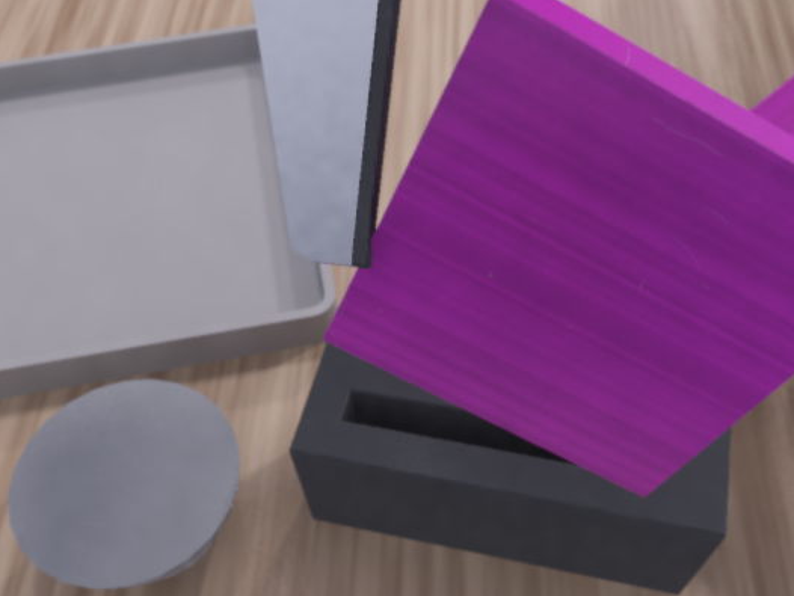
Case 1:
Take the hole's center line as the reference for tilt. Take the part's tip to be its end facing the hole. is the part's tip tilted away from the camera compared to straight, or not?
no

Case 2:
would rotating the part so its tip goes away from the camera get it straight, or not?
yes

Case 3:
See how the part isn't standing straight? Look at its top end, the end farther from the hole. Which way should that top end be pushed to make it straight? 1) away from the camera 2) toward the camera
2

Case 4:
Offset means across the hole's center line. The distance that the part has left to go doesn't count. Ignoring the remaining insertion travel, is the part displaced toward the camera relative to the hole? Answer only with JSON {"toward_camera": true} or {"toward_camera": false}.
{"toward_camera": true}

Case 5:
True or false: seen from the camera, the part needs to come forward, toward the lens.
False

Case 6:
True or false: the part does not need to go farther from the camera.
False

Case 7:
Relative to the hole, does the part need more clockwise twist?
No.

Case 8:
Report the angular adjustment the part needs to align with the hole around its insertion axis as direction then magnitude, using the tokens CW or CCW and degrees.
CCW 3

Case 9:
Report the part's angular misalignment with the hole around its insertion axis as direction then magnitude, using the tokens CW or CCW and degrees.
CW 3

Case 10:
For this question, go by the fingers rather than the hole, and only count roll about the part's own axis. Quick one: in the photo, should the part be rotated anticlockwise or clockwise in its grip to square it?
It should be rotated anticlockwise in its grip.

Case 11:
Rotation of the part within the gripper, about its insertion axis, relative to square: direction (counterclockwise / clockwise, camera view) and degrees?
clockwise, 3°

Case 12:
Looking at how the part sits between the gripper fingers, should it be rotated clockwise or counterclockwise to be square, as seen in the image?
Counterclockwise

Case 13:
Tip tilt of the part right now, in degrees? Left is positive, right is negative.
+24°

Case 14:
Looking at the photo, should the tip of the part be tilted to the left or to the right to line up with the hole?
To the right.

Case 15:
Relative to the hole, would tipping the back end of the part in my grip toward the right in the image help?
No
